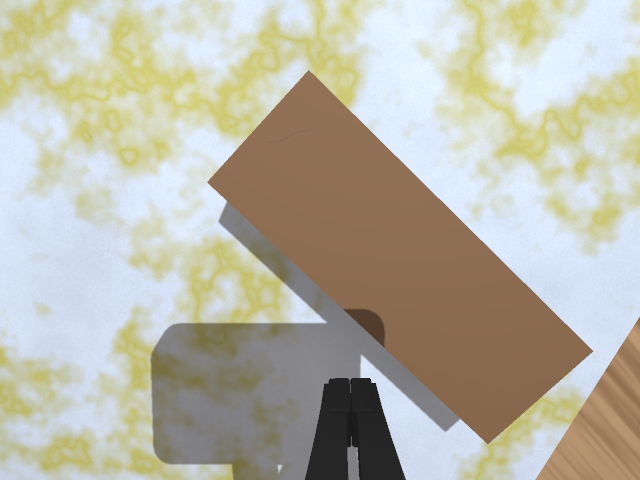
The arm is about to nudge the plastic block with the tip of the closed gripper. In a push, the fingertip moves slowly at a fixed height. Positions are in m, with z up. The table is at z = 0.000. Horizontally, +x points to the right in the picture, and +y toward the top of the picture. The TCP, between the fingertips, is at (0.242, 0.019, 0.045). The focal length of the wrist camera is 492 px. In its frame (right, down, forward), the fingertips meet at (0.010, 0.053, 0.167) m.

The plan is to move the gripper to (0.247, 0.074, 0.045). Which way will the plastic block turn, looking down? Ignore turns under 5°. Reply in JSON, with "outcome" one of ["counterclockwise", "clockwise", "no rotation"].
{"outcome": "clockwise"}

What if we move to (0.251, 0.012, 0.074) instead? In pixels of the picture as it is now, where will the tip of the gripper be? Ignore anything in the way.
(385, 467)

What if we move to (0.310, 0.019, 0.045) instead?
(552, 398)

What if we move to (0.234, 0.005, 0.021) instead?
(327, 399)

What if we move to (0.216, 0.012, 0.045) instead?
(273, 413)
